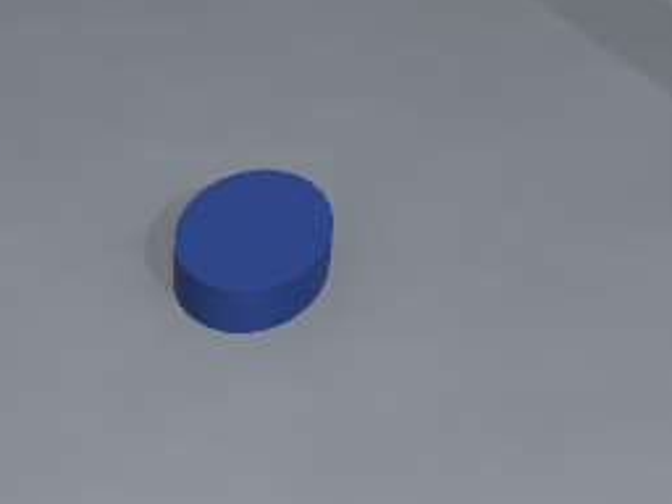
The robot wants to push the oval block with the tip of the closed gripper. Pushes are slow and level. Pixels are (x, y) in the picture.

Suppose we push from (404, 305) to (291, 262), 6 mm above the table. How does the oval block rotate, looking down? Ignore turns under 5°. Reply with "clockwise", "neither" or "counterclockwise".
neither
